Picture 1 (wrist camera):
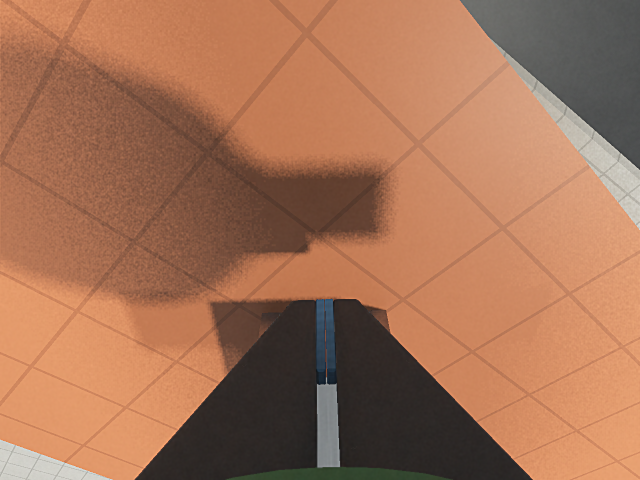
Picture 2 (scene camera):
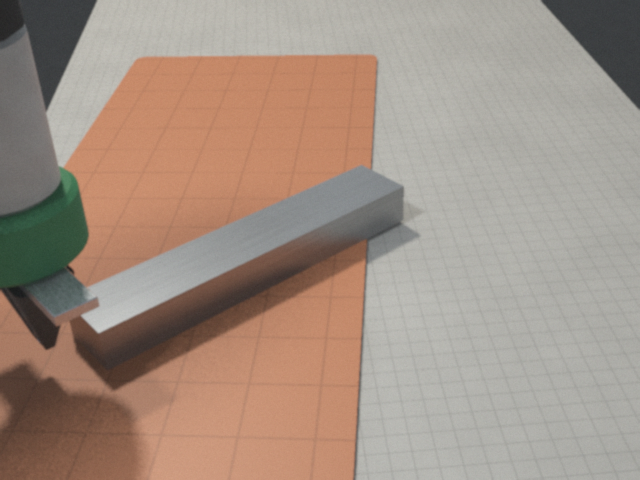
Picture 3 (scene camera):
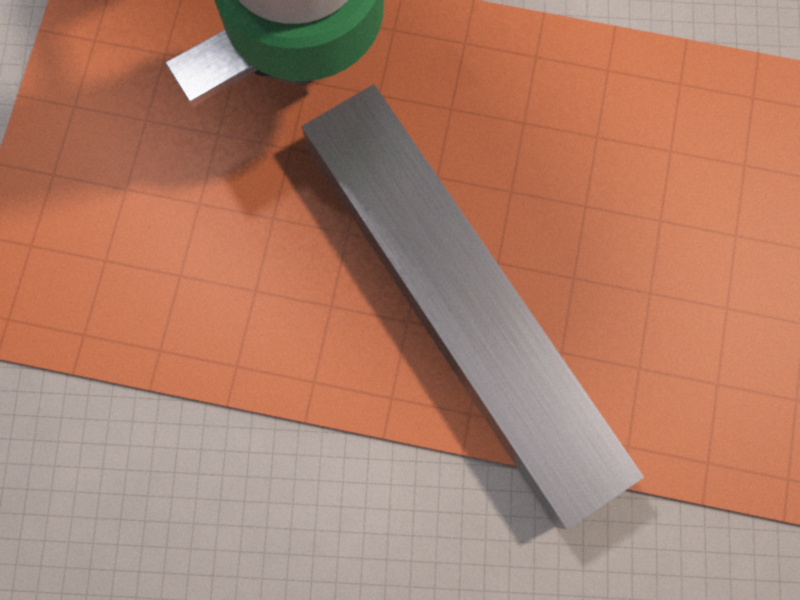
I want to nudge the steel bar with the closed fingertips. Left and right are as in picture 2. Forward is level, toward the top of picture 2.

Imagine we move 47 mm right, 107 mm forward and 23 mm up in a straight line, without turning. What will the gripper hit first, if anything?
The steel bar
